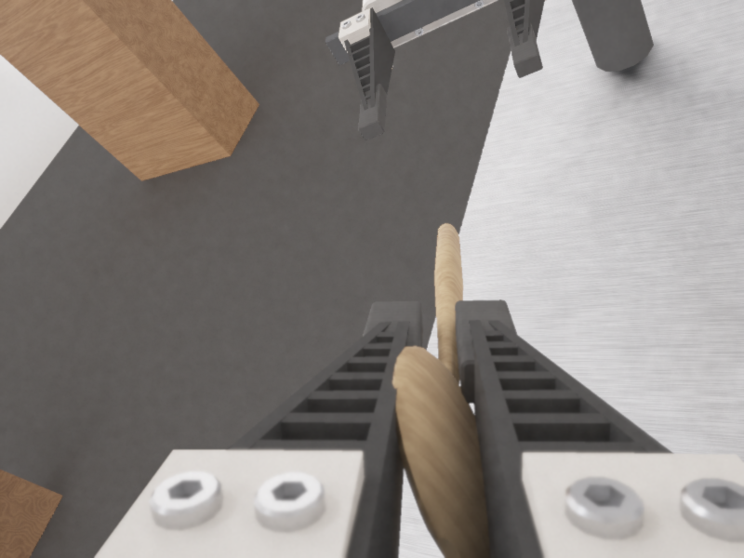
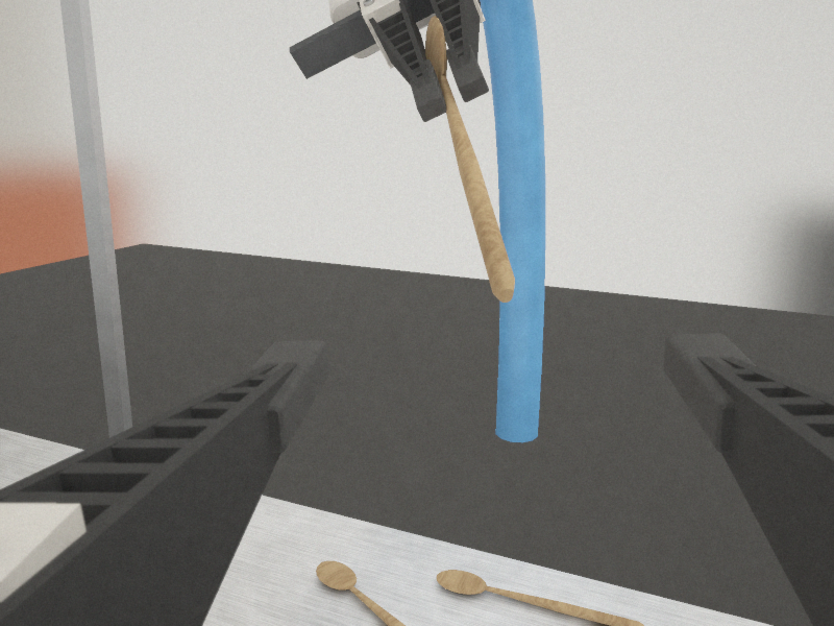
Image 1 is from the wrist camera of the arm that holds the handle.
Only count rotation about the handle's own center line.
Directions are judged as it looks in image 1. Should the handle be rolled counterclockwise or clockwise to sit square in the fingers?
clockwise

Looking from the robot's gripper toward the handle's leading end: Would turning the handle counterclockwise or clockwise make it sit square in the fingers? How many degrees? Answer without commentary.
30° clockwise
